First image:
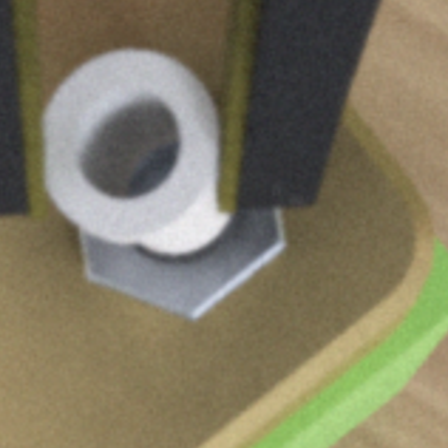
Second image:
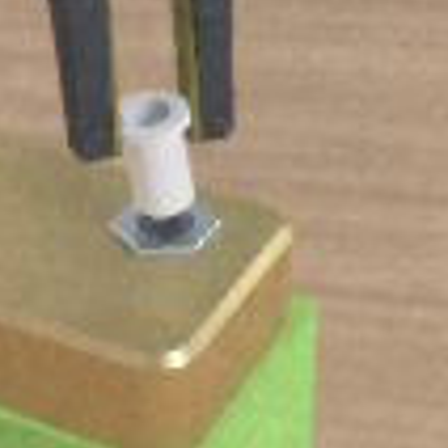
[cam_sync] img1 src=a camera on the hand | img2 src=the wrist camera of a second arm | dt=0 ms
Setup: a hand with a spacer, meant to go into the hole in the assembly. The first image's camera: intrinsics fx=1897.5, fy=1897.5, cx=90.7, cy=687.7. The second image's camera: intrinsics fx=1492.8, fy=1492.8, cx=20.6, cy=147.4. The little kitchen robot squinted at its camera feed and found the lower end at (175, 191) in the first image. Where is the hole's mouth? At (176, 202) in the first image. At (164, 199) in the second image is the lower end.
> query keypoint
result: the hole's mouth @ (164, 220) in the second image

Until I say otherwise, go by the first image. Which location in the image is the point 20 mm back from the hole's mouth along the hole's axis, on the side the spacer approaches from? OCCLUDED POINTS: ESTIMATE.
(164, 154)
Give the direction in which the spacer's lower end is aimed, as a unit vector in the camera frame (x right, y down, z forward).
[0.24, -0.06, 0.97]
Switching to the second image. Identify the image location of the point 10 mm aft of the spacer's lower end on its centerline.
(155, 152)
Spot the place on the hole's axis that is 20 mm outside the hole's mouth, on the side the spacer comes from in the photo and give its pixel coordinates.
(162, 123)
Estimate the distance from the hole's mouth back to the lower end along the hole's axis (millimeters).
5 mm
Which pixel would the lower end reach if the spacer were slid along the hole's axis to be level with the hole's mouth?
(165, 220)
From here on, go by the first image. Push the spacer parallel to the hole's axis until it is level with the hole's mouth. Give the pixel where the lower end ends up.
(178, 201)
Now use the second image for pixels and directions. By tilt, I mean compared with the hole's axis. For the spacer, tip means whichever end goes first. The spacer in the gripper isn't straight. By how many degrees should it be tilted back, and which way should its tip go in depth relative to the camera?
3.0°, tip toward the camera
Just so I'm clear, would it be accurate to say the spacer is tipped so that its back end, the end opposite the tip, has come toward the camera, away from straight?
Yes
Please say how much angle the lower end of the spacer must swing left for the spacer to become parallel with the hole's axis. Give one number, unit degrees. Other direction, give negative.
8.2
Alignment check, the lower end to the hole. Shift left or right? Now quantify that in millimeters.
0 mm
